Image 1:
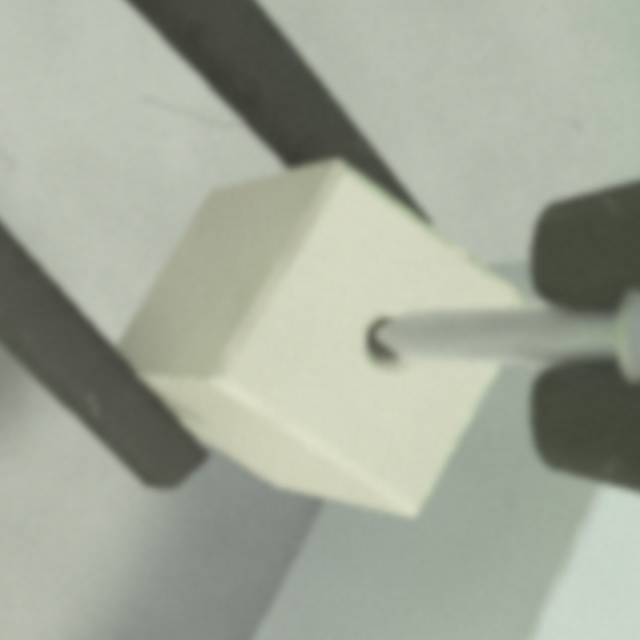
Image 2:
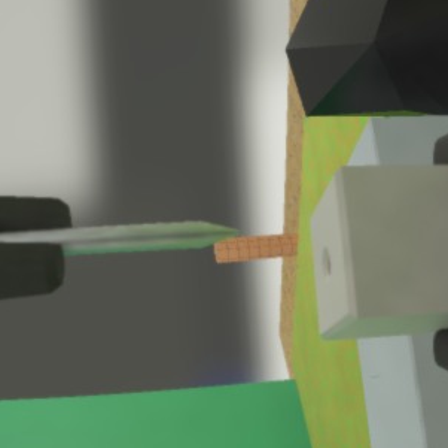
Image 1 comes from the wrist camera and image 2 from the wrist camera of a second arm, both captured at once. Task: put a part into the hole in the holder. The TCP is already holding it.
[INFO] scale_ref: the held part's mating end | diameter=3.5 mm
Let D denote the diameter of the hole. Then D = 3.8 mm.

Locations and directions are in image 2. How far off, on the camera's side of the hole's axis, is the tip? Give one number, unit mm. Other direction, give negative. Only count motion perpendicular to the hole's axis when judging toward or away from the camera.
+4.9

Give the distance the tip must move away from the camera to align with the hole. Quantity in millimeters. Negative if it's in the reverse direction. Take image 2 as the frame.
+4.9

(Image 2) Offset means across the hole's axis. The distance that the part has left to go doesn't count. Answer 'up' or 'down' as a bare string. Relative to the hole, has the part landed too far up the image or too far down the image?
up

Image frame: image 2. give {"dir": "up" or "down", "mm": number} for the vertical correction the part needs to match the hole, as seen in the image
{"dir": "down", "mm": 4.9}
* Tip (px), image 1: (379, 335)
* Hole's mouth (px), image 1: (391, 339)
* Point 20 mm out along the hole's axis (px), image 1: (518, 340)
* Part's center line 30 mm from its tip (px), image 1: (622, 336)
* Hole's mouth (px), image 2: (326, 264)
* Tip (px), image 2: (240, 232)
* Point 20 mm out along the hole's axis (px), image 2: (186, 270)
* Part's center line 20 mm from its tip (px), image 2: (91, 240)
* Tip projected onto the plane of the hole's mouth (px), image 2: (332, 229)
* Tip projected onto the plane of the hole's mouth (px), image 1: (310, 335)

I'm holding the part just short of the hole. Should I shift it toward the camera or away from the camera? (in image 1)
I should shift it away from the camera.

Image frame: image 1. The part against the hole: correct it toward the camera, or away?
away
